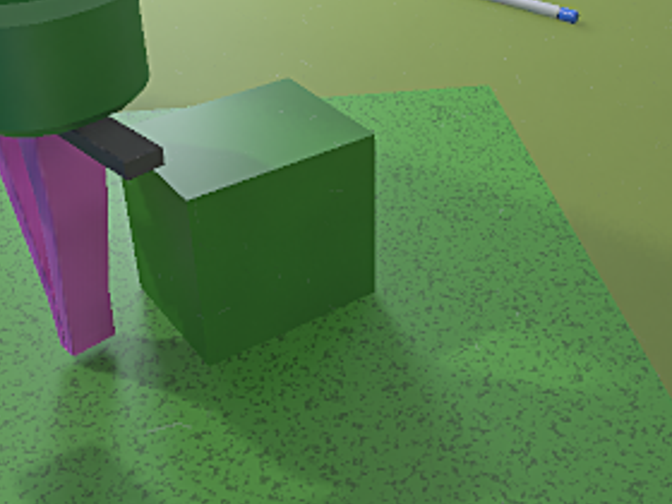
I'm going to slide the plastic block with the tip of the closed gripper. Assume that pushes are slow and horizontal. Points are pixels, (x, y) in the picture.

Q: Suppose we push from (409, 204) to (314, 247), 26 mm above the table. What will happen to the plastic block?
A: It slides, and turns clockwise by about 20° (seen from above).
